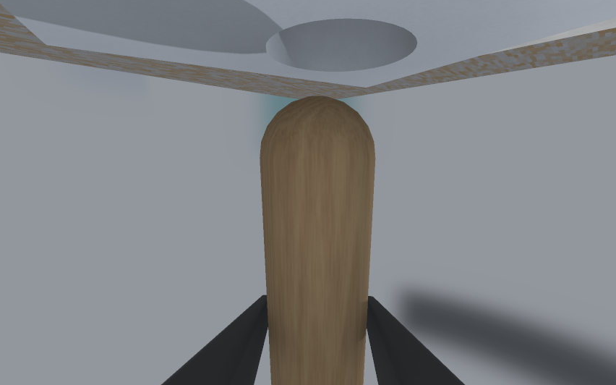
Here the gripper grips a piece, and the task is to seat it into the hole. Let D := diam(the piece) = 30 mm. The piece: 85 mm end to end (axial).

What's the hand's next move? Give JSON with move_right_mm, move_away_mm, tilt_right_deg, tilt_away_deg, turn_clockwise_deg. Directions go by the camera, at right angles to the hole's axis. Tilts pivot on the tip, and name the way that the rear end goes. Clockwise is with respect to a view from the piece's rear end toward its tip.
{"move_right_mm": 5.1, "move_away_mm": -5.5, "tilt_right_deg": 0, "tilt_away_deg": 0, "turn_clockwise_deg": 0}
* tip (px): [317, 97]
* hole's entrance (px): [339, 52]
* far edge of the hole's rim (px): [336, 71]
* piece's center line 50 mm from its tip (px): [317, 279]
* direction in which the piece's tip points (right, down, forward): [0.00, -0.97, -0.25]
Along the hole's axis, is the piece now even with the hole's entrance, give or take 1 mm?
no
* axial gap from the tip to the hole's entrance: 0.9 cm
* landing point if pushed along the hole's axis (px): [317, 59]
